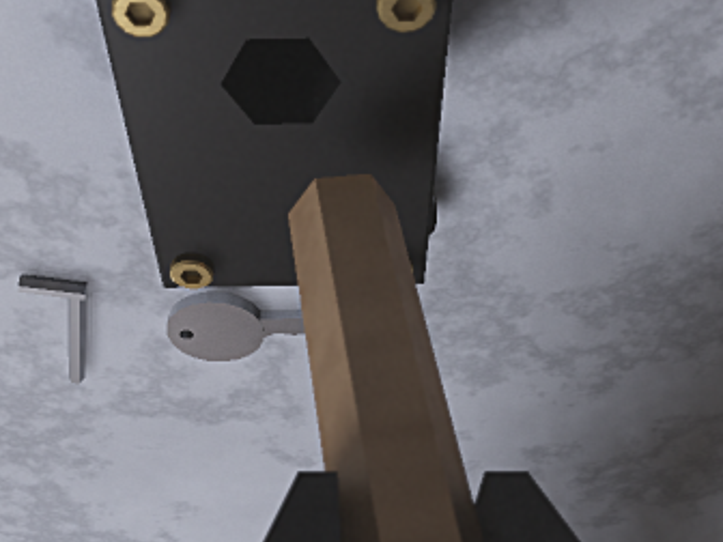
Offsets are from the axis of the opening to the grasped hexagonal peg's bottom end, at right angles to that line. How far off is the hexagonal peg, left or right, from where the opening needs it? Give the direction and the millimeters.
7.7 mm right

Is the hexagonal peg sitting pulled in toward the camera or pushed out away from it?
Pushed out away from the camera, 12.3 mm.

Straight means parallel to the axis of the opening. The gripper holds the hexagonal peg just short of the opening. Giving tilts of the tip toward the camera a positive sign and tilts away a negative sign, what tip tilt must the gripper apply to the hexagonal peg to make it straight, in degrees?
-2°

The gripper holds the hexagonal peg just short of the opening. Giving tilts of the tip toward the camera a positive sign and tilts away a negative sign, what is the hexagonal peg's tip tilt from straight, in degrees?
+2°

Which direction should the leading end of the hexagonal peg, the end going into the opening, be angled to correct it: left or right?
right

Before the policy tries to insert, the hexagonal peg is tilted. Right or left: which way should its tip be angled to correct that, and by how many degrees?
Right, 7 degrees
